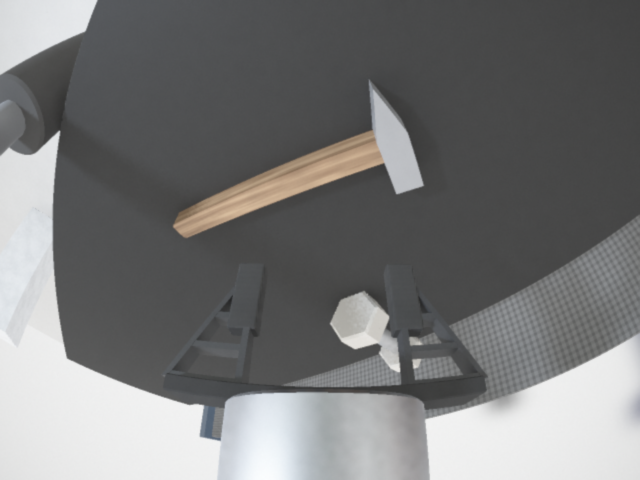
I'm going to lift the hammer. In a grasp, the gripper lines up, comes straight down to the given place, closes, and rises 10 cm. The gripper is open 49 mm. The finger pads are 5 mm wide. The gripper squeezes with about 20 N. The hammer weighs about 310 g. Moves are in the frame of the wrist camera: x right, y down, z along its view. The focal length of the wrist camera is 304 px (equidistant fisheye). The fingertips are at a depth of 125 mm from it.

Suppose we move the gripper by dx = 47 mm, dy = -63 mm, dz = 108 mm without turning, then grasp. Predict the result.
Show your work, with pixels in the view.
Open fingertips: (351, 174) and (412, 176)
Their height above the table: 10 mm
Way in: a finger hits the hammer at (423, 185).
Answer: A finger hits the hammer on the way in.

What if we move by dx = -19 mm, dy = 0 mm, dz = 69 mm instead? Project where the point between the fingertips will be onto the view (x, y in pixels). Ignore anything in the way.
(294, 259)

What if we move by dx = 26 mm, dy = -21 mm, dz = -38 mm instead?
(416, 210)

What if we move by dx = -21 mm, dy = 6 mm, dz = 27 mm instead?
(282, 277)

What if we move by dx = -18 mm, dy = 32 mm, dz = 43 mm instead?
(292, 317)
